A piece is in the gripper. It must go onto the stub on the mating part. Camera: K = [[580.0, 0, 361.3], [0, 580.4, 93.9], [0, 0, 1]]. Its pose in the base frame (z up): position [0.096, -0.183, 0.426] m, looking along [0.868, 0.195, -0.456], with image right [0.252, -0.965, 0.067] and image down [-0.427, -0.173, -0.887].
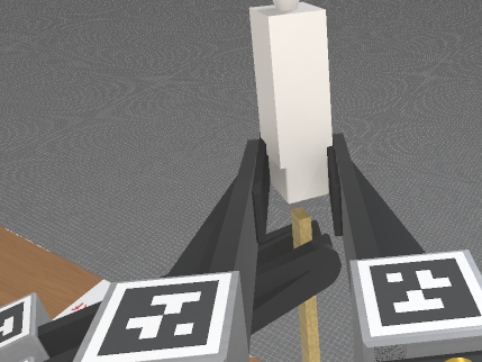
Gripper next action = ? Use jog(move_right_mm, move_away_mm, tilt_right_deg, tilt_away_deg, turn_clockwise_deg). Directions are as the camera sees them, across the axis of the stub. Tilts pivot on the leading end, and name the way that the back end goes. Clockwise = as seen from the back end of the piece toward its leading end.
jog(-0.1, 0.2, 0, 0, 0)
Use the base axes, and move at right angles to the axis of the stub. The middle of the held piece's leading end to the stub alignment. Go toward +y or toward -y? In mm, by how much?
0.2 mm +y
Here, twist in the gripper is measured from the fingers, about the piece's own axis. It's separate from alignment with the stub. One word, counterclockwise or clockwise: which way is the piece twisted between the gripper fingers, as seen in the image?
counterclockwise
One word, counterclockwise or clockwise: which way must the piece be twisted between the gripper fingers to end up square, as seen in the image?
clockwise
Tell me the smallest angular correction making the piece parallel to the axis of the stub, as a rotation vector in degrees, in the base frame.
[0, 0, 0]
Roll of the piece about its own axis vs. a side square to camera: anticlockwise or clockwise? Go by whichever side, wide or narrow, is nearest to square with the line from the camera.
Anticlockwise
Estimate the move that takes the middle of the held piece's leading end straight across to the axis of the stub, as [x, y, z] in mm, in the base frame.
[0.1, 0.2, 0.0]
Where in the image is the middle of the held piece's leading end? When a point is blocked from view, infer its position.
(299, 188)
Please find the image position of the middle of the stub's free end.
(300, 213)
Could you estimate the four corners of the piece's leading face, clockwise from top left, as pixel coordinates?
(269, 182), (309, 172), (330, 194), (288, 205)
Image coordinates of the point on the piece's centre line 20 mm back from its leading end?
(293, 111)
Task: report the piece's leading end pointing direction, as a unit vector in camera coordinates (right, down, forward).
[0.03, 0.95, 0.31]
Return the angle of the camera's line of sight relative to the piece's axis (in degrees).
63.2
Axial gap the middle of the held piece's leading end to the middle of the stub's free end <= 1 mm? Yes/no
No
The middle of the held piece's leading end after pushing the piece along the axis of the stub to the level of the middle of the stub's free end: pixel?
(301, 213)
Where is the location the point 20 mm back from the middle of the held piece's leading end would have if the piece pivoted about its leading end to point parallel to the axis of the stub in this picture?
(293, 111)
